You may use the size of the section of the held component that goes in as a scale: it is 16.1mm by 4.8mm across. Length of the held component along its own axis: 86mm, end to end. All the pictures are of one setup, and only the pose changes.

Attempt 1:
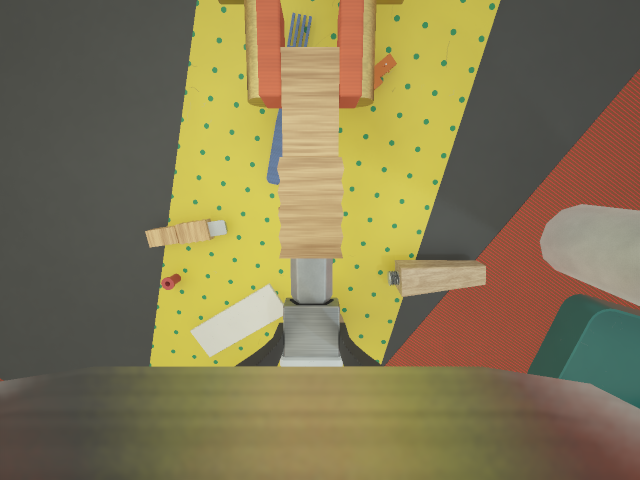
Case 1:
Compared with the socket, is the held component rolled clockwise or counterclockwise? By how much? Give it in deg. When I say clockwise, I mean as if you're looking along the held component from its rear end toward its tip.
0.0°
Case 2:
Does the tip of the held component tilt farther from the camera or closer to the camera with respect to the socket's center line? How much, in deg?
0.0°
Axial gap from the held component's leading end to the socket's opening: 0.2 mm

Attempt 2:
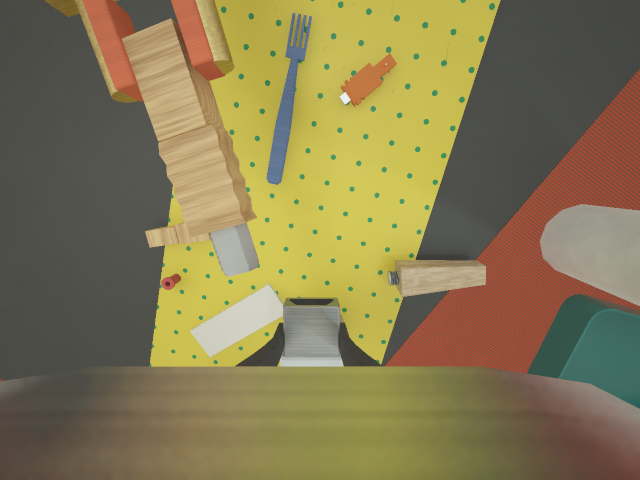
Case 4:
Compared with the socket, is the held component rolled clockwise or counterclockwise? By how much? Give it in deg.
Clockwise, 6.5°
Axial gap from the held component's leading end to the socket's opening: 10.4 mm
